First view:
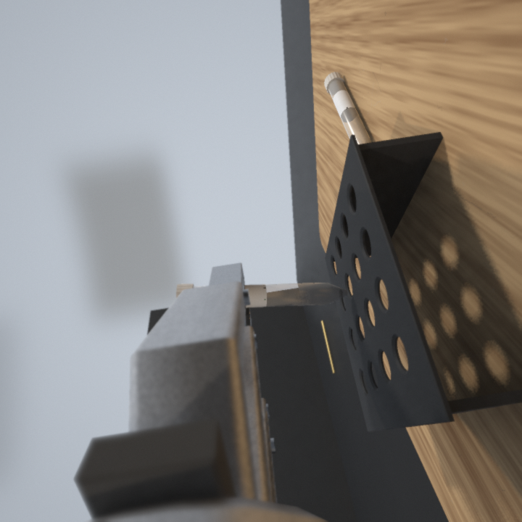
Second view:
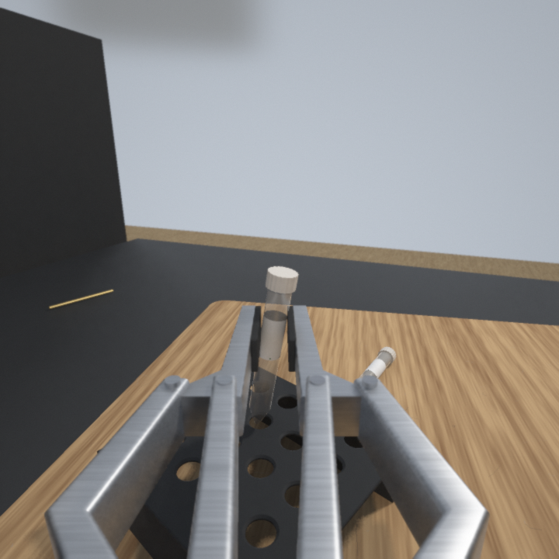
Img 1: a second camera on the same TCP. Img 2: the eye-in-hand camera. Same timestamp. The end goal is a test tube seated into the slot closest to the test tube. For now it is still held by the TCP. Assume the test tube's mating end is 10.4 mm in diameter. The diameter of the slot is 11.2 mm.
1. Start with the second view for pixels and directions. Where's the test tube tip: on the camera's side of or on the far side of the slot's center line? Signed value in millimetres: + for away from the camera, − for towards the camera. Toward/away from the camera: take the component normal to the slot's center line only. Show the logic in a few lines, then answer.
The second view: tip at [257, 422], slot at [260, 420]
The first view: tip at [346, 292], slot at [348, 286]
Let g be the gap along the axis, d the offset away from the second view's camera, and s the offset to the right in the second view
s ≈ -1.6 mm
In the second view it looks -0.8 mm out along the axis: 0.79 g + 0.62 d = -0.8
In the first view it looks 1.4 mm out along the axis: 0.97 g + 0.21 d - 0.09 s = 1.4
Solving: g = 2.2 mm, d = -4.1 mm
=> -4.1

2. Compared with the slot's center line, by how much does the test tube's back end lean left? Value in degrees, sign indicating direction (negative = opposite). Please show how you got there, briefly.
Tip at [257, 422]
50 mm back along its center line: [272, 332]
If it were straight, that would be at [255, 329]
The difference has a component of 17.3 px right
At about 2.24 px/mm, that's 17.3 / 2.24 = 7.7 mm
Its back end leans asin(7.7 / 50) = 9° that way, so its tip points left
=> -9

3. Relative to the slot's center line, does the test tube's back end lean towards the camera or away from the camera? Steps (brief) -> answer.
Tip at [257, 422]
50 mm back along its center line: [272, 332]
If it were straight, that would be at [255, 329]
The difference has a component of 2.8 px towards the camera
At about 0.99 px/mm, that's 2.8 / 0.99 = 2.8 mm
Its back end leans asin(2.8 / 50) = 3° that way, so its tip points away from the camera
=> towards

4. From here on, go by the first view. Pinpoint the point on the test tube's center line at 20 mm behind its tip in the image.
[305, 294]

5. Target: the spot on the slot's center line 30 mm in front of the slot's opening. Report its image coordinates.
[287, 295]

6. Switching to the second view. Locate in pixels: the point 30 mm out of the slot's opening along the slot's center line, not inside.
[259, 367]

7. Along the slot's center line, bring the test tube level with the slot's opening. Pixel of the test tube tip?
[257, 425]

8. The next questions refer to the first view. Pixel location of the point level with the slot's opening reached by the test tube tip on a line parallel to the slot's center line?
[351, 292]
